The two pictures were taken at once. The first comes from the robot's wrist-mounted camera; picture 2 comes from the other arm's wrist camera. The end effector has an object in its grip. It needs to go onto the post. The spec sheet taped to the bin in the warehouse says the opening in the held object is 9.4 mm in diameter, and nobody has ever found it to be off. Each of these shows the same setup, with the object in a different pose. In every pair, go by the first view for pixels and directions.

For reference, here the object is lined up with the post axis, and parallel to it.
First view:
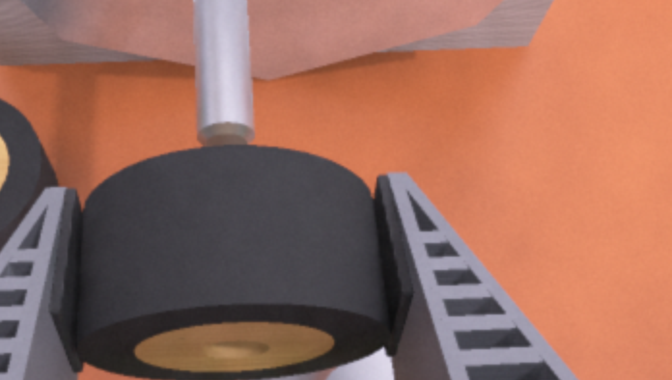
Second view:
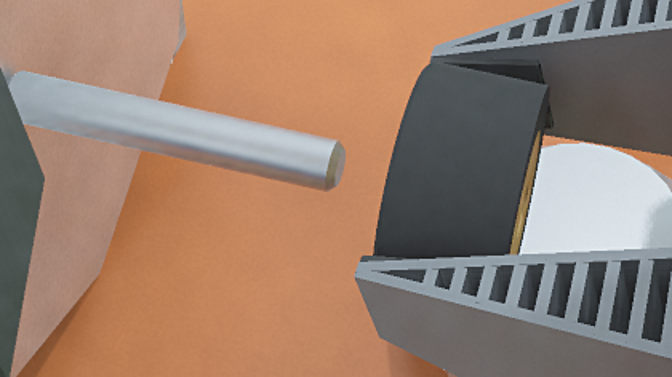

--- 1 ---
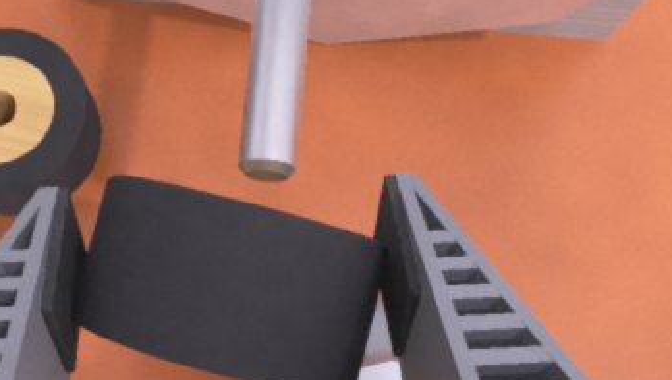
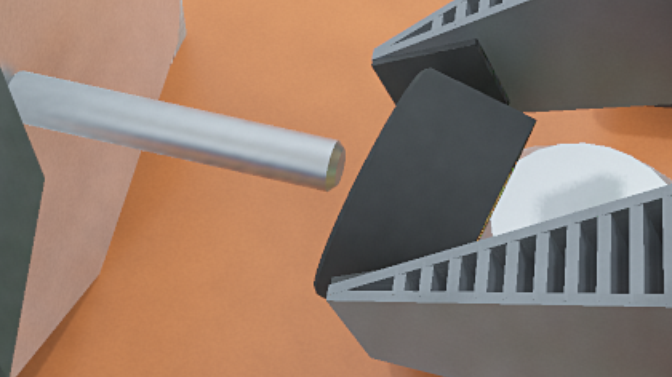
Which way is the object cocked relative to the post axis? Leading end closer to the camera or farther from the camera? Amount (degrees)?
closer, 11.2°
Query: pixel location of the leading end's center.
(249, 210)
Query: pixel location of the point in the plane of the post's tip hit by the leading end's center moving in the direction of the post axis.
(253, 171)
